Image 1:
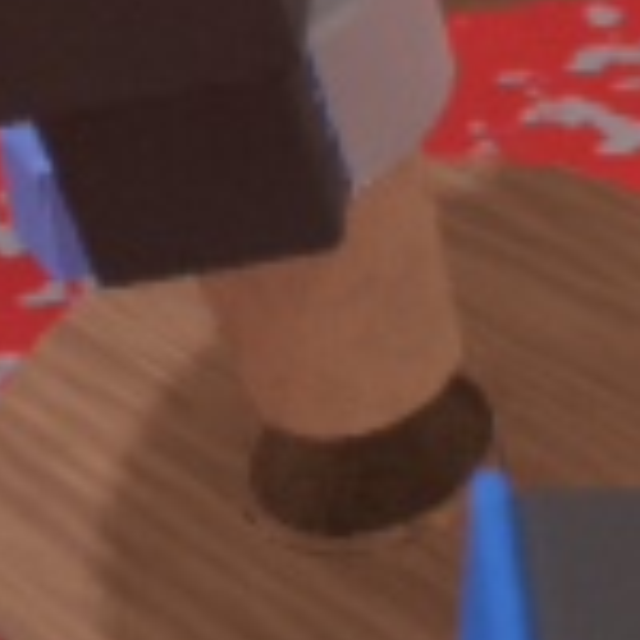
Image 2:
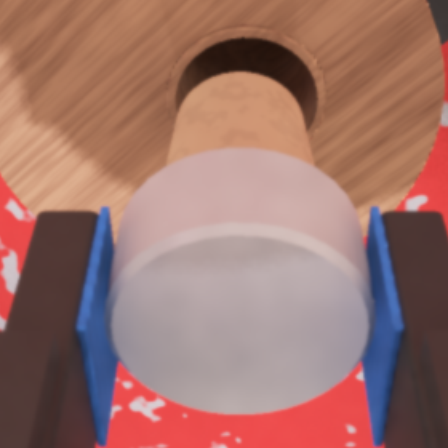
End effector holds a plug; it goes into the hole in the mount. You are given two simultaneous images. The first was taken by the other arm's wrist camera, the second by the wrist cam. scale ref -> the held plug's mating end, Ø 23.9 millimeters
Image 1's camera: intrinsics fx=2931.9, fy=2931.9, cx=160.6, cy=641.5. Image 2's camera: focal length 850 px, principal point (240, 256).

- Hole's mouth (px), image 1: (370, 447)
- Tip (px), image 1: (354, 362)
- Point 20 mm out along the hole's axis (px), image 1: (317, 291)
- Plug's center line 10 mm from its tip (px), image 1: (328, 283)
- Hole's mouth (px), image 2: (246, 102)
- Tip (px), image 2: (240, 129)
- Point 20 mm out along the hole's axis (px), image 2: (247, 169)
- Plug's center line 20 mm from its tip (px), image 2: (240, 203)
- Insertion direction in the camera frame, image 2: [0.00, -0.66, 0.75]
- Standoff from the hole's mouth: 9.9 mm
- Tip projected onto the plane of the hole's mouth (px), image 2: (240, 98)
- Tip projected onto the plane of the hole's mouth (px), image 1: (379, 437)
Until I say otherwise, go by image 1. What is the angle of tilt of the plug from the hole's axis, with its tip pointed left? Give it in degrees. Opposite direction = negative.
0
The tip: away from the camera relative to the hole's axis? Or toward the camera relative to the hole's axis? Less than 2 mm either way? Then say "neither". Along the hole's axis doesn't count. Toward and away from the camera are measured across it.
neither
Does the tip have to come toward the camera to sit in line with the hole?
Yes
